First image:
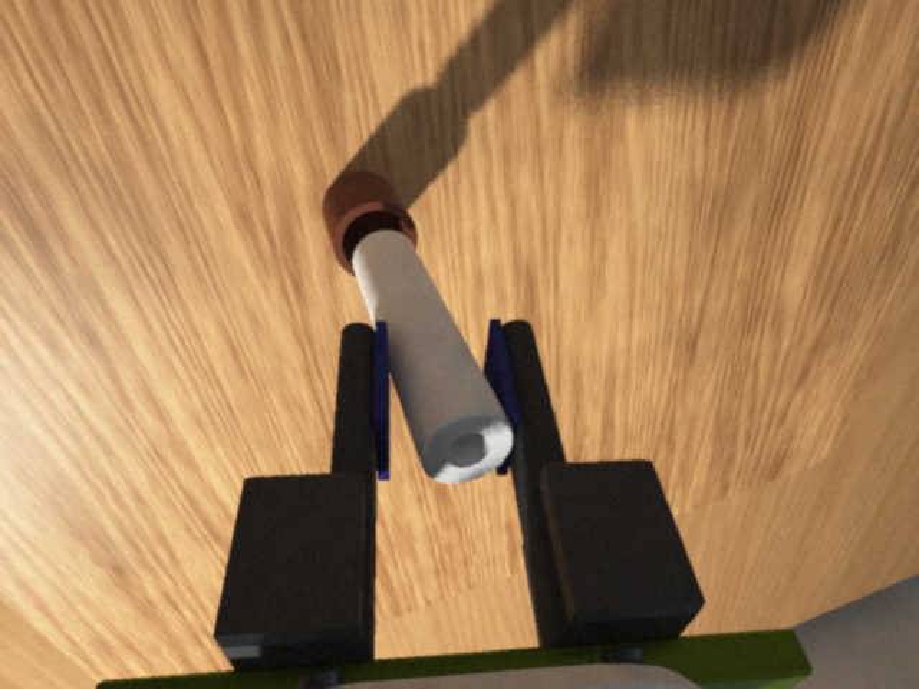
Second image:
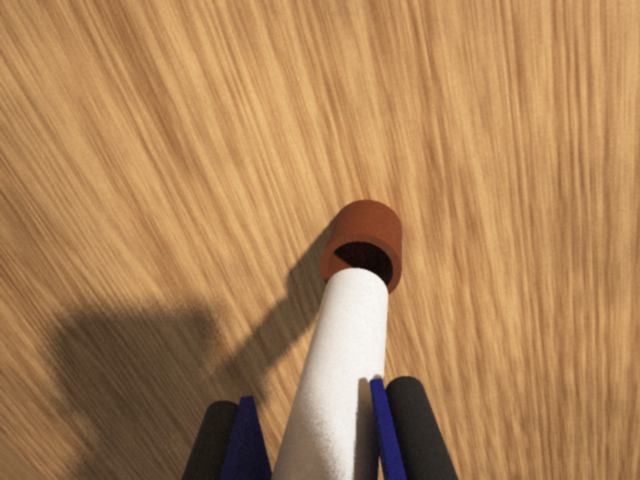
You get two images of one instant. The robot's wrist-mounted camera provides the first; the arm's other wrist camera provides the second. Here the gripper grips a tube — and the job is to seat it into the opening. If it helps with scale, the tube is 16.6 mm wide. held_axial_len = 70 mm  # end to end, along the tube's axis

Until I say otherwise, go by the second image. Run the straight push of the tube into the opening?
Yes. It's lined up and straight, so guide it straight in.
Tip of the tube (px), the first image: [384, 259]
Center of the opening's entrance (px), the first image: [376, 242]
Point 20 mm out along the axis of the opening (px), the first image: [392, 277]
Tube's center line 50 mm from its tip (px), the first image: [436, 378]
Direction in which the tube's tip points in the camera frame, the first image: [-0.30, -0.57, 0.77]
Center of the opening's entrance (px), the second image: [360, 269]
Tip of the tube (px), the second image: [356, 294]
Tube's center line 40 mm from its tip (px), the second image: [334, 425]
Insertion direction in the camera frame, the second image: [0.18, -0.47, 0.86]
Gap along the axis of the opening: 0.0114 m
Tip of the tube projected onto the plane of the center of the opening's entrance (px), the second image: [360, 271]
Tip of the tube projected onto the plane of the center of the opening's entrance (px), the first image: [376, 240]
